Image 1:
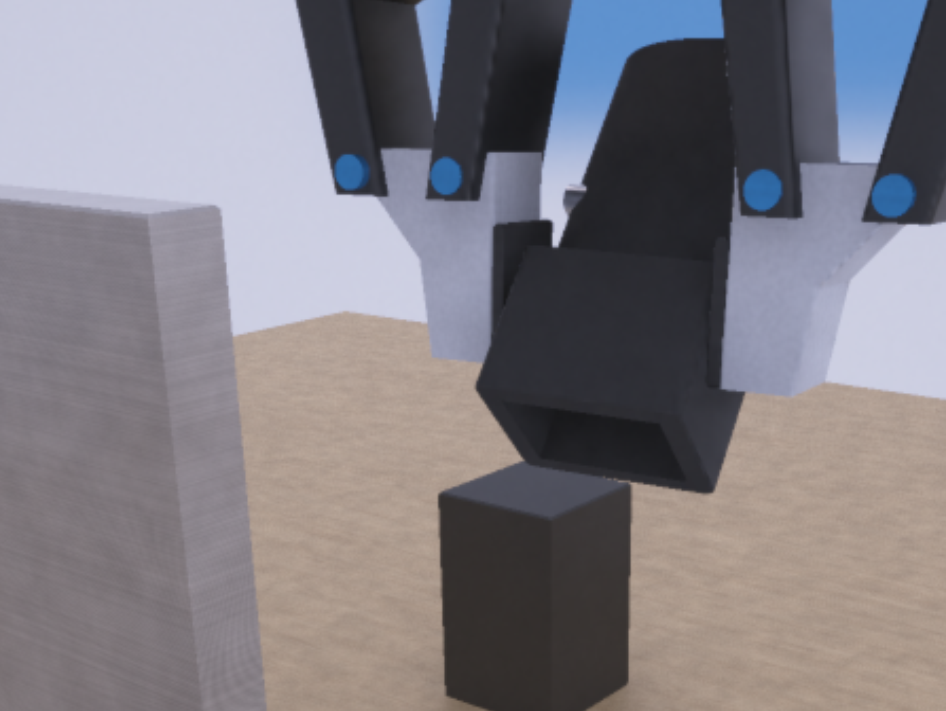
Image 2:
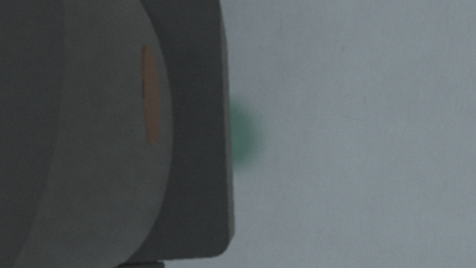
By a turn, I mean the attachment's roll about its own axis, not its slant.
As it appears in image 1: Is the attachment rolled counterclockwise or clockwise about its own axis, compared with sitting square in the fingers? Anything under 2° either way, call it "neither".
clockwise
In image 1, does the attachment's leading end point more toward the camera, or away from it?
toward
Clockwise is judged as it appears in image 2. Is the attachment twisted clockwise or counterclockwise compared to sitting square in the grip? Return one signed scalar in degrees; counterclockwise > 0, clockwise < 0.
2.4
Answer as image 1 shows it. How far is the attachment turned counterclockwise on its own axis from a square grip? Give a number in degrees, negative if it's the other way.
-2.4
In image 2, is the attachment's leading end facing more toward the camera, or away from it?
away
